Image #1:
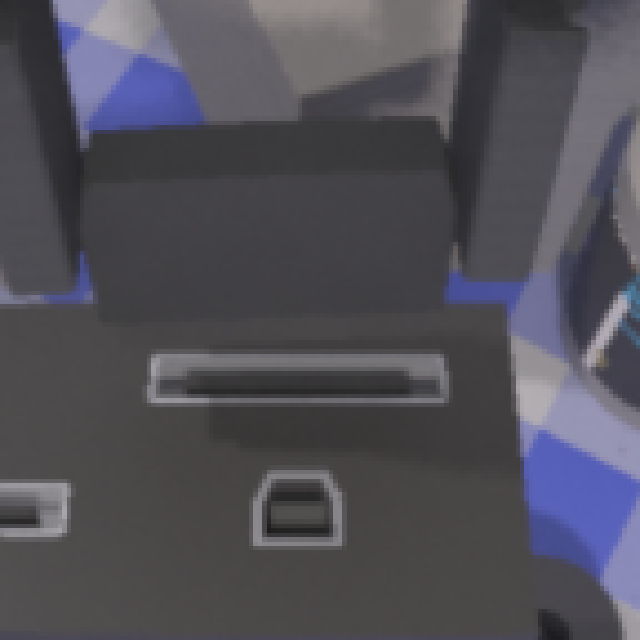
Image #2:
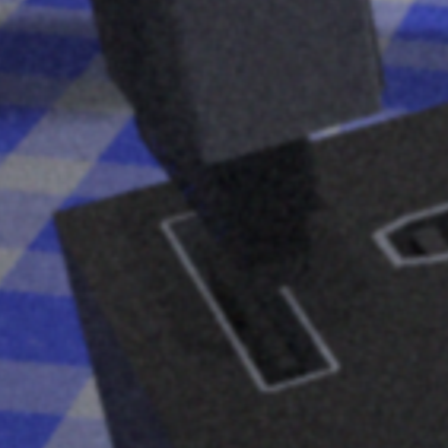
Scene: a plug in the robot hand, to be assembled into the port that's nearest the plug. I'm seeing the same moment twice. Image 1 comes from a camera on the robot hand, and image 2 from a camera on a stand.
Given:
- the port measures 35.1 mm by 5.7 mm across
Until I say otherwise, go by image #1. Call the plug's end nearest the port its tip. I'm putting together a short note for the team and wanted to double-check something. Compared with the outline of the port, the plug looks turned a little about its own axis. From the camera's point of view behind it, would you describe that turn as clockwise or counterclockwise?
Counterclockwise
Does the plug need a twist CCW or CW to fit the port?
It needs a 2.1° twist CW.
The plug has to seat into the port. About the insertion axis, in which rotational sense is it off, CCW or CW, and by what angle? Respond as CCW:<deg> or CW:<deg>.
CCW:2.1
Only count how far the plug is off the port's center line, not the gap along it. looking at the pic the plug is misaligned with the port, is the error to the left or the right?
to the left
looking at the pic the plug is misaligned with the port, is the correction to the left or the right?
to the right
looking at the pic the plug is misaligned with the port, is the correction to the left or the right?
to the right
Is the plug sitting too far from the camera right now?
Yes
